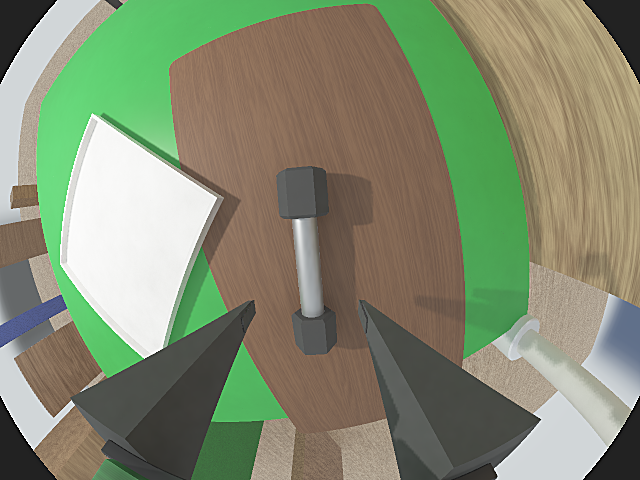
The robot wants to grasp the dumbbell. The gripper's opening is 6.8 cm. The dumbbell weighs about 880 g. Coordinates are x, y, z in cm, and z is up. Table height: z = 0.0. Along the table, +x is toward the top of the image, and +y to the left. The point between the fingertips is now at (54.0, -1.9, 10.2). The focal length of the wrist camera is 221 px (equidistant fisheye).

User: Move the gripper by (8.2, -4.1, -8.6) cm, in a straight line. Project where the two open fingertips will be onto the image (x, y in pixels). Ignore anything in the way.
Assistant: (318, 186) and (386, 187)

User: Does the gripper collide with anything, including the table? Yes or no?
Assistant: Yes

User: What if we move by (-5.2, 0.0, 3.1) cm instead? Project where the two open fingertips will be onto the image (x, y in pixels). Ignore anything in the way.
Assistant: (254, 393) and (358, 395)

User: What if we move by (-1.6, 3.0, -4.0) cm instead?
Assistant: (237, 300) and (314, 302)

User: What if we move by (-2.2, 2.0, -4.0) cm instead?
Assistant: (248, 306) and (325, 307)

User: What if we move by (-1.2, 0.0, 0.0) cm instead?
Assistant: (257, 321) and (357, 321)

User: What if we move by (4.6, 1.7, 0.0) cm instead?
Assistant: (224, 238) and (333, 236)

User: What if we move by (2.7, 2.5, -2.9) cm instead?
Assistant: (231, 256) and (319, 255)

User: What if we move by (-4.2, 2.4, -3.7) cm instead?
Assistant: (246, 327) and (321, 329)

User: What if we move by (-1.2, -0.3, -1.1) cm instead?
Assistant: (265, 314) and (359, 314)
